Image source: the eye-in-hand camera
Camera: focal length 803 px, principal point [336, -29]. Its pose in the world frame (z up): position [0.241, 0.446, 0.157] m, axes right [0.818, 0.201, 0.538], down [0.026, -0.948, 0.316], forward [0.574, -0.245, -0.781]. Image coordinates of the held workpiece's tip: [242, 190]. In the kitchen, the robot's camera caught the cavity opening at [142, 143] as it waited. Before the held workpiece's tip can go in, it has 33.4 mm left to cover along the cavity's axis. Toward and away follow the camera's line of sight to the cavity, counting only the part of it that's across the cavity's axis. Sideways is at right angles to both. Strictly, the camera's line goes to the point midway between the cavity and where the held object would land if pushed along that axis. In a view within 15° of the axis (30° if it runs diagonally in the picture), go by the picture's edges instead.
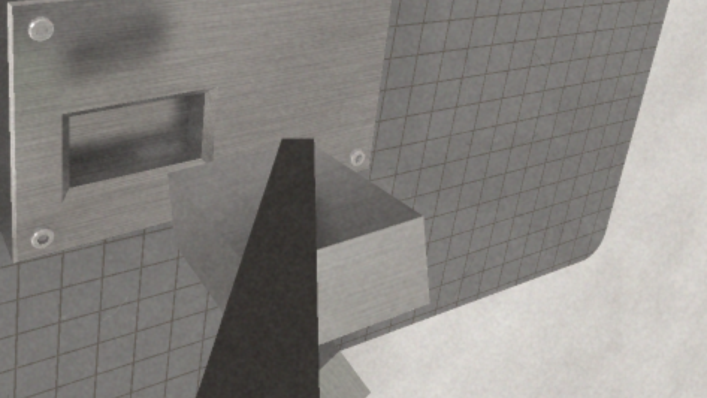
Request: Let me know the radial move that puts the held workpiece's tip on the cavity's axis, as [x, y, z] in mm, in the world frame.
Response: [-5.4, -8.0, 0.0]
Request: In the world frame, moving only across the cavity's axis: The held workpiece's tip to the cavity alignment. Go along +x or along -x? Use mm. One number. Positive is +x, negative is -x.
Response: -5.4
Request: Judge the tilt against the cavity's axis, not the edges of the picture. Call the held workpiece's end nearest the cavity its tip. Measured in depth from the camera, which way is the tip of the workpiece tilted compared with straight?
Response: Away from the camera
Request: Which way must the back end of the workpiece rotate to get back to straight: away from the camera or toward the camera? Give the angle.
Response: Away from the camera, 15°
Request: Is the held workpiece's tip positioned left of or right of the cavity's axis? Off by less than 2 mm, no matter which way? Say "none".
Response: Right
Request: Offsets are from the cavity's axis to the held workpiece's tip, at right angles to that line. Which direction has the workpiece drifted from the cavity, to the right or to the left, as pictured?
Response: It has drifted to the right.
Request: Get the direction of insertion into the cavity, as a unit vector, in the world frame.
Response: [0.00, 0.00, -1.00]
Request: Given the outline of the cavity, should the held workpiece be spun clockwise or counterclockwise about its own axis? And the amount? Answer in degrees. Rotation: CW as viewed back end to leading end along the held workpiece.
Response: Clockwise, 4 degrees
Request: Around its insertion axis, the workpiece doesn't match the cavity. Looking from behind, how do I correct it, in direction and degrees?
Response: Clockwise by 4°
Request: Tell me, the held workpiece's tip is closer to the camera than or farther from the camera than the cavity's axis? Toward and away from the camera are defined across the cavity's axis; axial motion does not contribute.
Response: Closer
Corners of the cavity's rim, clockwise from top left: [72, 121], [208, 96], [204, 162], [71, 193]
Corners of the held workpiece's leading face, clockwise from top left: [167, 172], [304, 138], [310, 206], [175, 245]
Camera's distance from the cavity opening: 17.8 cm
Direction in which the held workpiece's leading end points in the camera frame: [-0.45, -0.08, 0.89]
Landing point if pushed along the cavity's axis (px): [172, 107]
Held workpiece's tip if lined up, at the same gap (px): [207, 233]
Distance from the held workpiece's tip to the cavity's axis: 9.6 mm
